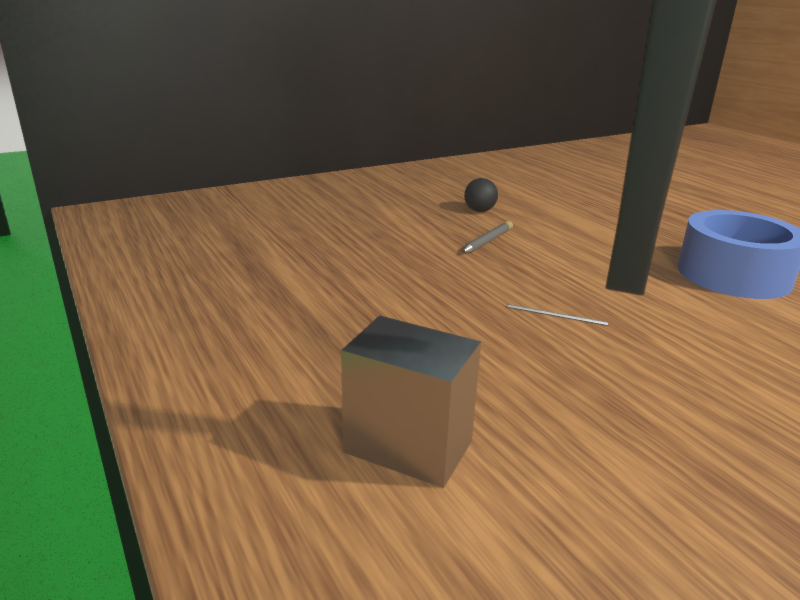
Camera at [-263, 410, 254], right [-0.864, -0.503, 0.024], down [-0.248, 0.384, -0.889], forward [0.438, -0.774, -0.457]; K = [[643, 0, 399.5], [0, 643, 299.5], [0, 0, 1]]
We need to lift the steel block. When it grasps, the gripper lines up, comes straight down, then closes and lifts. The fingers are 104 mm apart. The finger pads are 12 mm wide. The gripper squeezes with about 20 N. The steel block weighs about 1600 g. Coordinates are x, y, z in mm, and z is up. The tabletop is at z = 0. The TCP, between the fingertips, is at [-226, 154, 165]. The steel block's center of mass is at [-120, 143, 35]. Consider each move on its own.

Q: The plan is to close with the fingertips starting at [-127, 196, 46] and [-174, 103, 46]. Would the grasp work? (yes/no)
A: no

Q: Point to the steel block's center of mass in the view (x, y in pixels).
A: [410, 398]

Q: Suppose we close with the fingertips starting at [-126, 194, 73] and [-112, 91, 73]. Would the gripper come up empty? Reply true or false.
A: true
